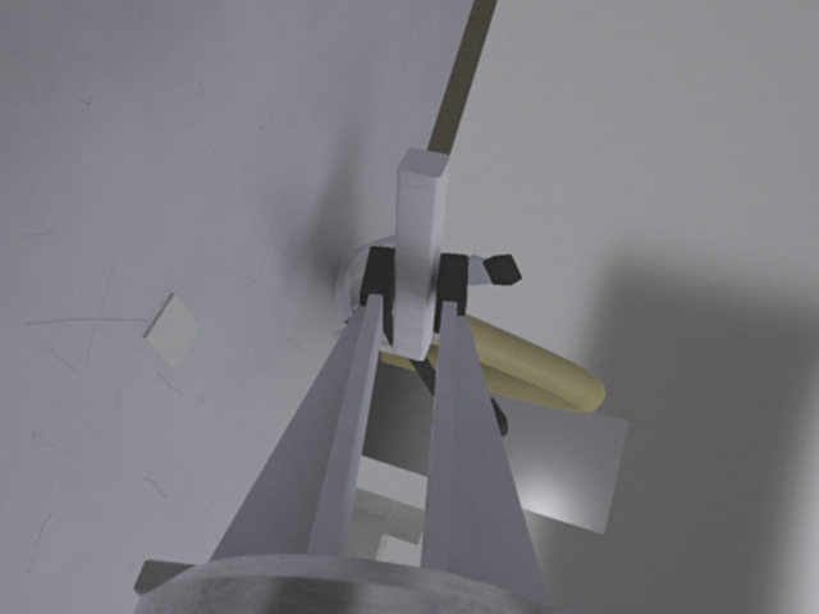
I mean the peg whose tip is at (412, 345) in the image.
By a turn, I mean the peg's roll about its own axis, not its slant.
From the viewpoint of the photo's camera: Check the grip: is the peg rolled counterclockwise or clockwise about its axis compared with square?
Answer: clockwise

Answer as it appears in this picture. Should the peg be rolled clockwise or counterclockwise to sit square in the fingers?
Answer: counterclockwise
